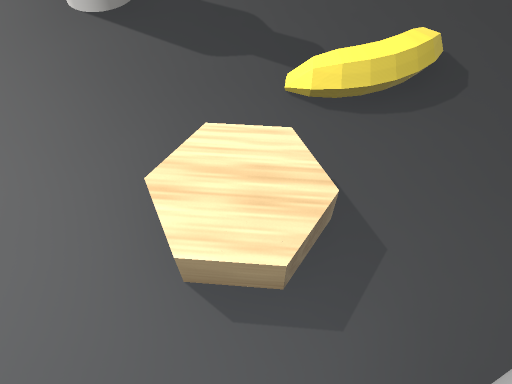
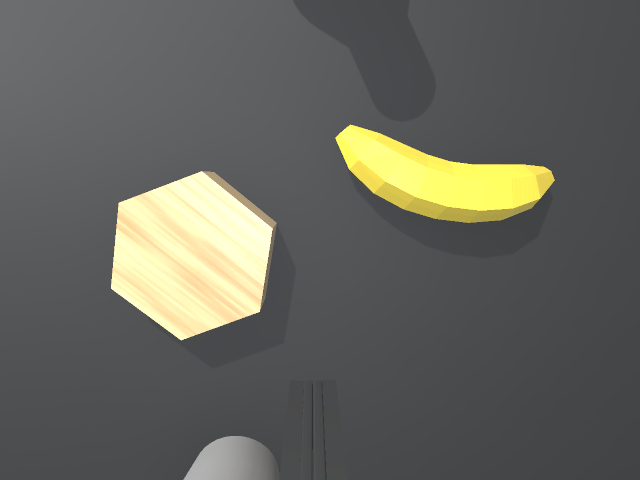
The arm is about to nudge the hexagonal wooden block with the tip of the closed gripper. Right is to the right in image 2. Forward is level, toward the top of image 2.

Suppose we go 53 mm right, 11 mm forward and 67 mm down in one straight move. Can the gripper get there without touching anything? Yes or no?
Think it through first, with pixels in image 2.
Path of the gripper's tip: (313, 399) to (442, 279)
Height above the table: 128 mm to 61 mm
Nothing is in the way.
Answer: Yes
